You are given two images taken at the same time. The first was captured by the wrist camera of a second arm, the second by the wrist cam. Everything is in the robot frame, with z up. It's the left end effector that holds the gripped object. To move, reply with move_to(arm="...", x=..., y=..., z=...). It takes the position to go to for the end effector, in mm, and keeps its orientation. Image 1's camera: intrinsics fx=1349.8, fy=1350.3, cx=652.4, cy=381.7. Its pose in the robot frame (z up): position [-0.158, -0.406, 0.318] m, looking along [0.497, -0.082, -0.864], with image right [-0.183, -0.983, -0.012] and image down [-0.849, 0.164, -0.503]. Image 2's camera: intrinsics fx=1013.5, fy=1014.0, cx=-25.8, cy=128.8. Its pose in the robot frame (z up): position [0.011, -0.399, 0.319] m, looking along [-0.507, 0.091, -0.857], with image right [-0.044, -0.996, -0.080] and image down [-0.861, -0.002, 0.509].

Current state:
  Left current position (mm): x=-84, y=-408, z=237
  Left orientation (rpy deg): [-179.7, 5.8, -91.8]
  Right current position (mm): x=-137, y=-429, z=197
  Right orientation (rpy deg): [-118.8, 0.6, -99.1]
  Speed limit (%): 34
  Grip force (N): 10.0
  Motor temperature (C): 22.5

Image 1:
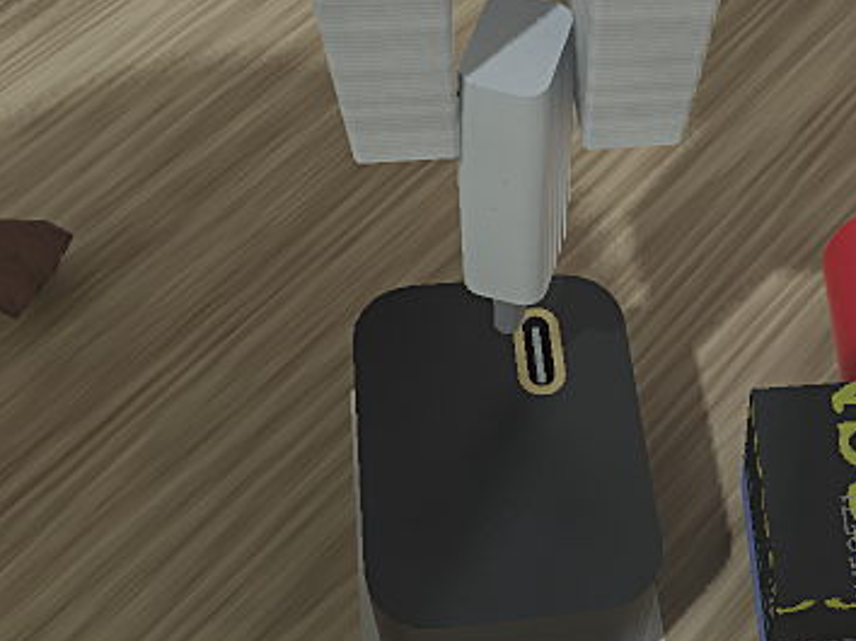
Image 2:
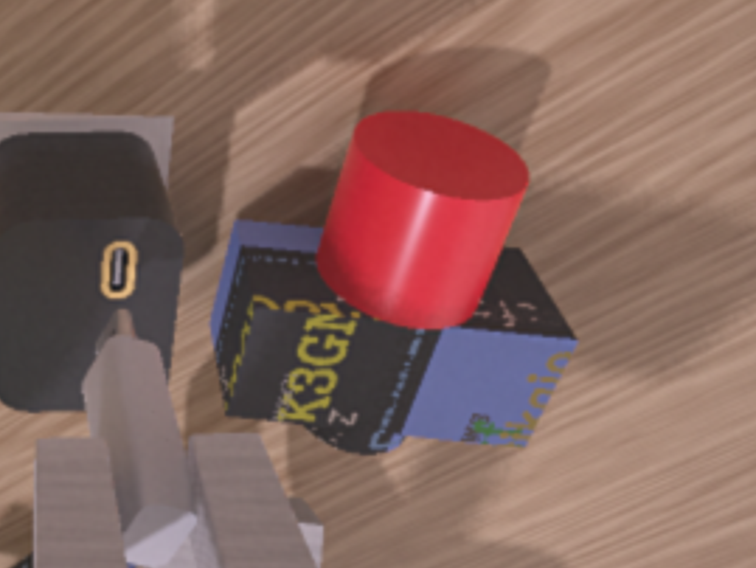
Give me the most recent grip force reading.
10.0 N
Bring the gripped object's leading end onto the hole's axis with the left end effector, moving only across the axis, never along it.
move_to(arm="left", x=-83, y=-410, z=237)
